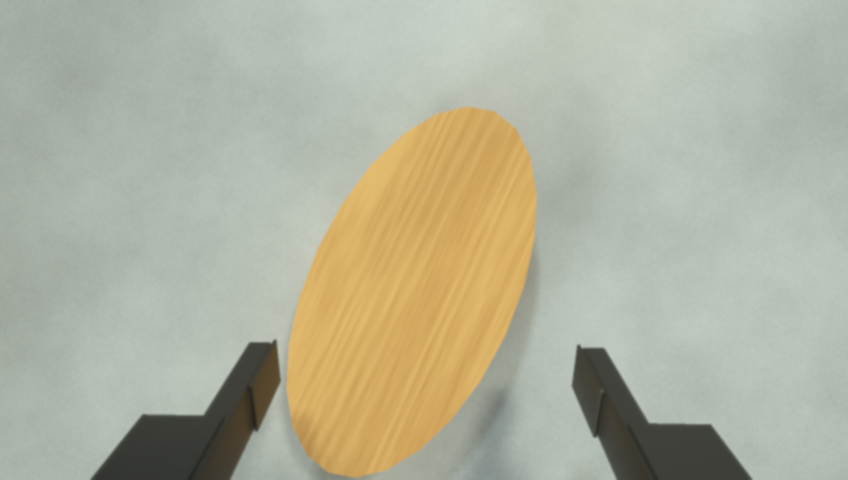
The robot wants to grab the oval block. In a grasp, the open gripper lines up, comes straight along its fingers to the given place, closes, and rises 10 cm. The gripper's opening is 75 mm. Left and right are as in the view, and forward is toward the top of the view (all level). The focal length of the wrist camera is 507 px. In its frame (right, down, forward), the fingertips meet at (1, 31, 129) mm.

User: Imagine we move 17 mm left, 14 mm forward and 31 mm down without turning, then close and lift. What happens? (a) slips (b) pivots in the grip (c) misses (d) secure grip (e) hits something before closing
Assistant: e

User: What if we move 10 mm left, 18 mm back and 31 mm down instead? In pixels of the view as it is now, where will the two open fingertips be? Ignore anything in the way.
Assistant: (277, 393) and (515, 397)

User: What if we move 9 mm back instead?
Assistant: (279, 397) and (573, 402)

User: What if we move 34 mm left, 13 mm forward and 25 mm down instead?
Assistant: (191, 298) and (438, 302)

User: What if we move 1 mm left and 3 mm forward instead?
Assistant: (273, 348) and (568, 353)

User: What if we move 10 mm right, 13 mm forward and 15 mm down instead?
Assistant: (328, 301) and (594, 305)
